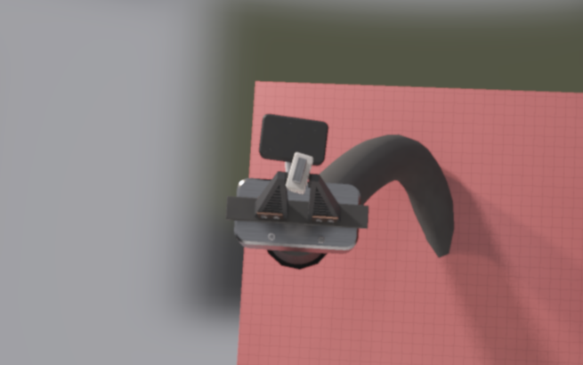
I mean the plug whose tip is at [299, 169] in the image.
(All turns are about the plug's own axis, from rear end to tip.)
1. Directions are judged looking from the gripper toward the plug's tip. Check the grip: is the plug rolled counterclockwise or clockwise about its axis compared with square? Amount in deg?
Counterclockwise, 12°
